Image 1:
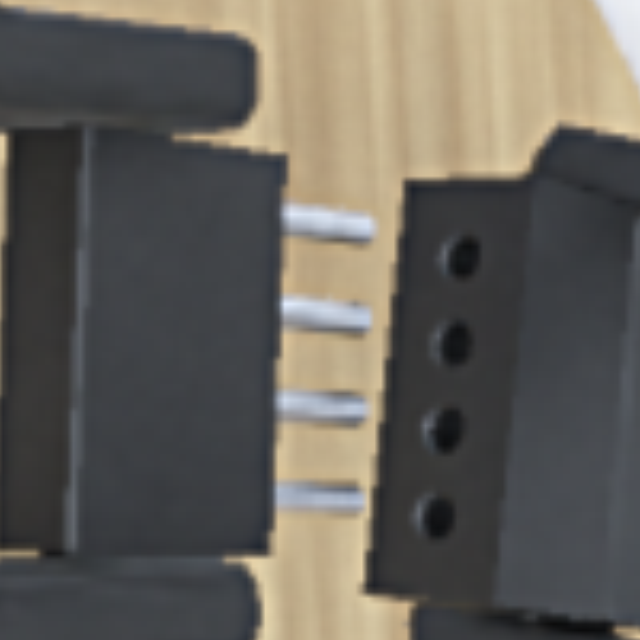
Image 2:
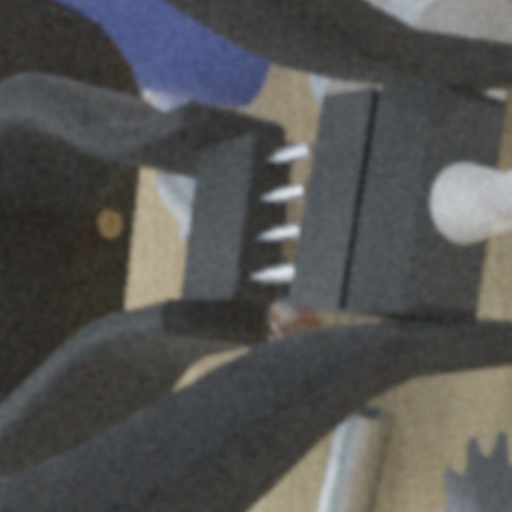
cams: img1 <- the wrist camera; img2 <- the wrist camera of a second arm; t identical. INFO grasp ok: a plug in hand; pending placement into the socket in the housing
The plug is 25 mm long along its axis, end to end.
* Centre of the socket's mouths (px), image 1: [447, 386]
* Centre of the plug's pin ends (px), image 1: [356, 365]
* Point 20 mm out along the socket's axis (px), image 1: [219, 331]
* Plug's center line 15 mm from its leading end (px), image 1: [172, 350]
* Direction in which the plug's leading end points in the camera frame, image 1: [0.62, 0.05, 0.78]
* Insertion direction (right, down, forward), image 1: [0.61, 0.15, 0.78]
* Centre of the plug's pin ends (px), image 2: [306, 209]
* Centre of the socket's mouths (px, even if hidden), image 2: [340, 207]
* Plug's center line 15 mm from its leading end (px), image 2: [244, 222]
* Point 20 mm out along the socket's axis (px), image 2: [256, 210]
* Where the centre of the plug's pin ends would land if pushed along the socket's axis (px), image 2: [342, 208]
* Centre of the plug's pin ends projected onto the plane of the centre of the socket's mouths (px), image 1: [444, 386]
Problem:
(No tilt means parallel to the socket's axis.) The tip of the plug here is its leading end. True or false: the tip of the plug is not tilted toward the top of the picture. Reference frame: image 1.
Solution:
False
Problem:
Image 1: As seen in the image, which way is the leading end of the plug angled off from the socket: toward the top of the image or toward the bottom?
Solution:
top
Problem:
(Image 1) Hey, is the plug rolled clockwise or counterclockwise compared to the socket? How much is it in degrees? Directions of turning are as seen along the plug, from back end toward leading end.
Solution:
0°
